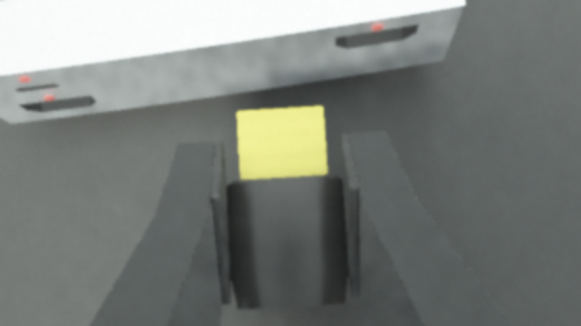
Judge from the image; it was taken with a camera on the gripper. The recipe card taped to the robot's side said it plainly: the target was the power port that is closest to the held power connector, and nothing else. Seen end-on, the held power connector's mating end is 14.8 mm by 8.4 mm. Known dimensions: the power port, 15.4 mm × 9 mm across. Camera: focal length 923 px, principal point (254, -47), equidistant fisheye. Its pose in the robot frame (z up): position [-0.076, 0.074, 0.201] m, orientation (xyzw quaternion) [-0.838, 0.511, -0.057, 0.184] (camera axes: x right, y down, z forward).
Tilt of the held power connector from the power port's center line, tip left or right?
right
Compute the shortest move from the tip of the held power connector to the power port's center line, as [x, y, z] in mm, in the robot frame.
[11.3, -15.7, -1.4]
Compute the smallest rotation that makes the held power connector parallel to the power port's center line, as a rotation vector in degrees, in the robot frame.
[0, 0, 5]
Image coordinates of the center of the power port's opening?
(376, 37)
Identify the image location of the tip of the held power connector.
(280, 113)
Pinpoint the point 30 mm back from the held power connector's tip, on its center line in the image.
(290, 281)
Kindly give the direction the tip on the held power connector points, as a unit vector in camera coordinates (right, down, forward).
[-0.05, -0.93, 0.37]
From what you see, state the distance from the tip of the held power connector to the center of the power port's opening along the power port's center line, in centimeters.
1.2 cm
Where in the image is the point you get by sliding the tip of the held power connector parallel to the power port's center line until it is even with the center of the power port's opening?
(271, 52)
